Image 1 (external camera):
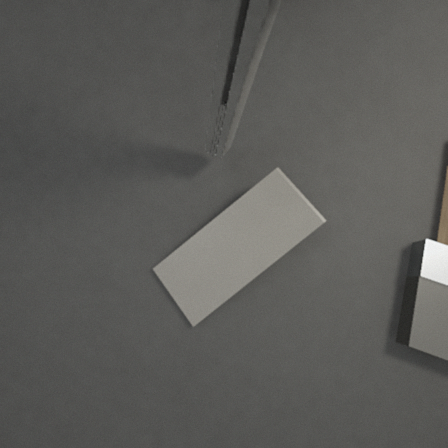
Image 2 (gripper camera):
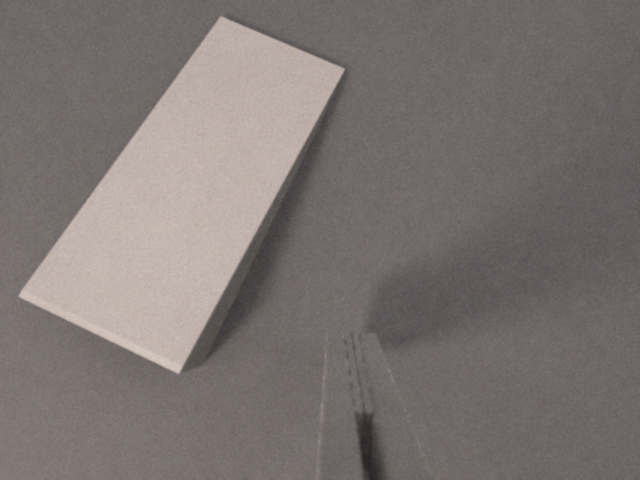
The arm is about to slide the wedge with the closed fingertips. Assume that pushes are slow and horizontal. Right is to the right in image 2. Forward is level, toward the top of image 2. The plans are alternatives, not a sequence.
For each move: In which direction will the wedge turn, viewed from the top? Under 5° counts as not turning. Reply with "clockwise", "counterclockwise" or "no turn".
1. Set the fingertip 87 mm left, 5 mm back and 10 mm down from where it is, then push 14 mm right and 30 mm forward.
clockwise
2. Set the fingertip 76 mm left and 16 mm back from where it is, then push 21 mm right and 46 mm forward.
no turn
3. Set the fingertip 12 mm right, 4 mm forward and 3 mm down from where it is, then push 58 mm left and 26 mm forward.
clockwise
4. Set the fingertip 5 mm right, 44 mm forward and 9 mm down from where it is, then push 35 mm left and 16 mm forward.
counterclockwise
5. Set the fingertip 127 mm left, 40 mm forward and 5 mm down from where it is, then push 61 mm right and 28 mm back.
counterclockwise
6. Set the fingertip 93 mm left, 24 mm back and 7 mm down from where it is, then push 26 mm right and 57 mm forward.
clockwise
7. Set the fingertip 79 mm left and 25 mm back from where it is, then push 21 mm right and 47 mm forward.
no turn
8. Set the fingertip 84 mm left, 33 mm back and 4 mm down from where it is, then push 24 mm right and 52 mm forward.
no turn
